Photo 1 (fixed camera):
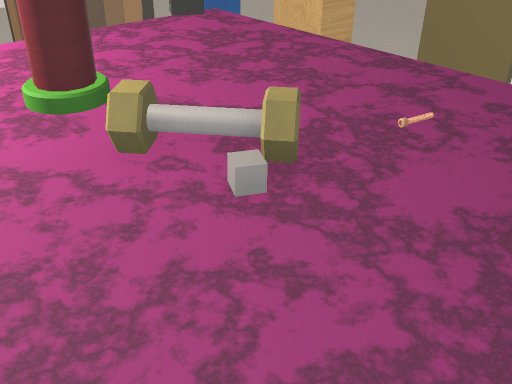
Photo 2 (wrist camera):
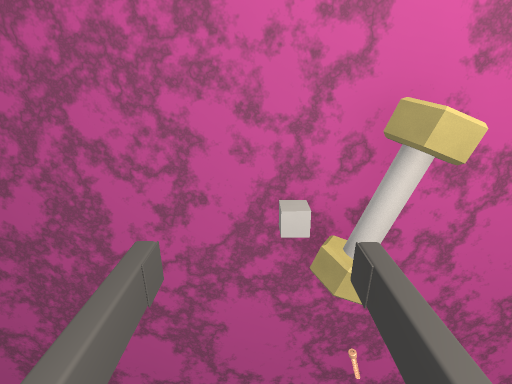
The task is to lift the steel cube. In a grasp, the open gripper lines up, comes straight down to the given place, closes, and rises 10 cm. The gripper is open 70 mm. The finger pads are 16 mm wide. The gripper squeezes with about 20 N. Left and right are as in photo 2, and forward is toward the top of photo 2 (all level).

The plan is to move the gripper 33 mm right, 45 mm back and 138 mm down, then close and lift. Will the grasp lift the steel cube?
Yes.
